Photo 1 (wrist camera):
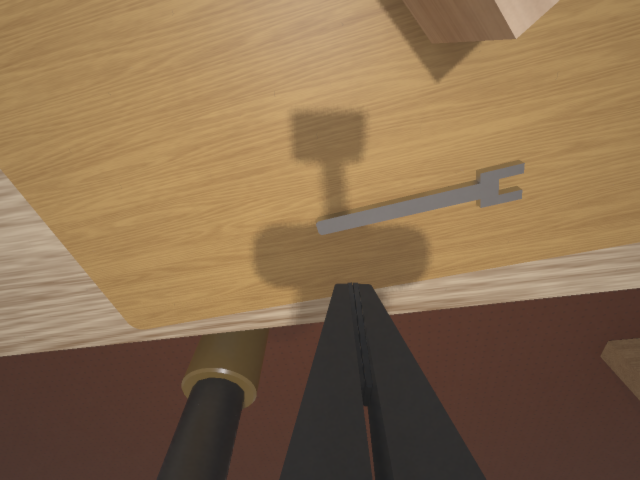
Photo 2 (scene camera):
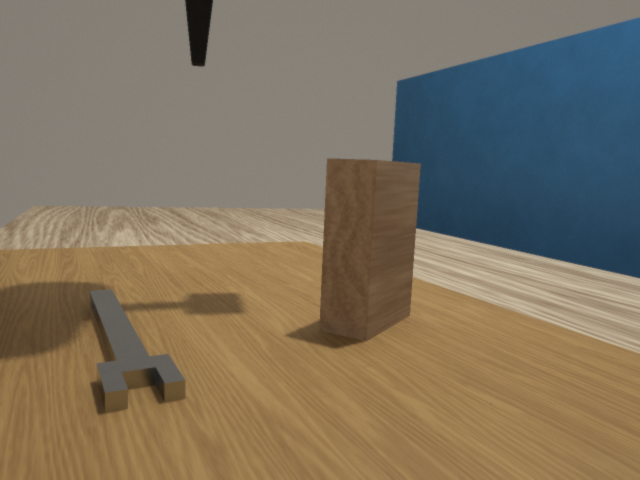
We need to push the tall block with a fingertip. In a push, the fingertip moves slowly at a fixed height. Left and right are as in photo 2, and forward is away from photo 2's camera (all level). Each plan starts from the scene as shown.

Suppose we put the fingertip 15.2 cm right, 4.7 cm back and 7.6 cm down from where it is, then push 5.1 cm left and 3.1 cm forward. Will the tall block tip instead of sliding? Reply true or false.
true

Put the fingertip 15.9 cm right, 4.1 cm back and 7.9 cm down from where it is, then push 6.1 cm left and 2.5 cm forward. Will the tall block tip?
Yes.
